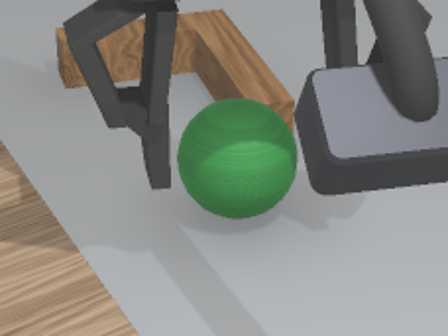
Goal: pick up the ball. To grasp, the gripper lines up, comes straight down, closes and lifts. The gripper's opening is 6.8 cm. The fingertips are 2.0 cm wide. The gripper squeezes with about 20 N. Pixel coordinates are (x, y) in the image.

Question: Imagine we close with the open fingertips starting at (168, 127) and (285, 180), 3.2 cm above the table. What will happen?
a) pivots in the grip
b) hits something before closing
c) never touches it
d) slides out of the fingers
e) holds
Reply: e
